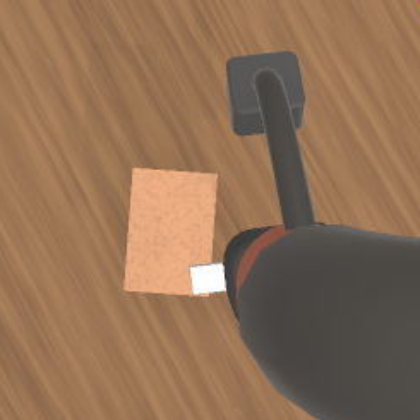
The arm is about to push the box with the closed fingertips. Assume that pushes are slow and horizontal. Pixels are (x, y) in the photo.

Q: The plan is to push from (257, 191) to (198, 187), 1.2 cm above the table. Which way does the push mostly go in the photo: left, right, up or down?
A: left

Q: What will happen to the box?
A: It slides, and turns counterclockwise by about 35° (seen from above).
